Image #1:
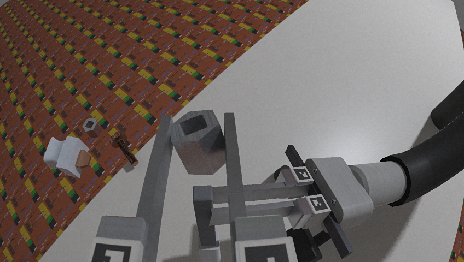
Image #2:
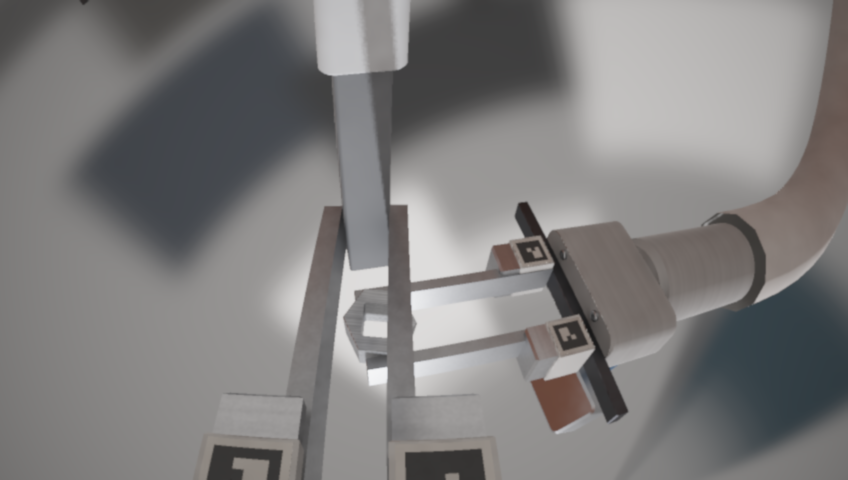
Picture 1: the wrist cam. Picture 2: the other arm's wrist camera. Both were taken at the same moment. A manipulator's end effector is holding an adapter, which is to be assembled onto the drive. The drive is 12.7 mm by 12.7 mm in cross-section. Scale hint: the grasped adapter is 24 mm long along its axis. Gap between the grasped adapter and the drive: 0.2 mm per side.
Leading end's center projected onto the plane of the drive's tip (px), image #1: (209, 195)
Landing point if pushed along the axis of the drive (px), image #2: (378, 265)
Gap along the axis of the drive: 33.0 mm
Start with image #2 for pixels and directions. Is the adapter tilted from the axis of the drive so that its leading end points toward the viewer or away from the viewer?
Toward
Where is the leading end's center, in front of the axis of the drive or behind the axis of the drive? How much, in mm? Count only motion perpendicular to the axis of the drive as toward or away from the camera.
In front, 4.6 mm
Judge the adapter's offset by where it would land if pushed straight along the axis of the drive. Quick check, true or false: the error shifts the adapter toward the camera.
True
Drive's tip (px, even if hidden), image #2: (367, 255)
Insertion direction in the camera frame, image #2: [0.06, -0.66, -0.75]
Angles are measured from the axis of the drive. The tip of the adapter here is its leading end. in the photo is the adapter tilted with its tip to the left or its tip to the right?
right
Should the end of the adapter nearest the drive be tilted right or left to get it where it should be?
left
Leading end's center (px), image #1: (207, 158)
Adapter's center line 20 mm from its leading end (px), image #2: (379, 334)
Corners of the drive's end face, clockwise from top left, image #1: (194, 185), (210, 185), (210, 198), (193, 198)
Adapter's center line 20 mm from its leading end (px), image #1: (195, 130)
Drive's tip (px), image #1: (202, 191)
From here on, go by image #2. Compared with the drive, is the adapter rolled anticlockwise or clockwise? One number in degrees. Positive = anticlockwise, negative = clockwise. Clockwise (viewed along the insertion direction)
+14
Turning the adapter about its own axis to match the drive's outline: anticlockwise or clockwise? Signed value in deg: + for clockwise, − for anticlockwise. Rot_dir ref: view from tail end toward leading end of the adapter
+14
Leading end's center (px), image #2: (379, 320)
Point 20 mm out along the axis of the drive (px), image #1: (199, 171)
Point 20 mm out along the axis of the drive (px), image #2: (369, 290)
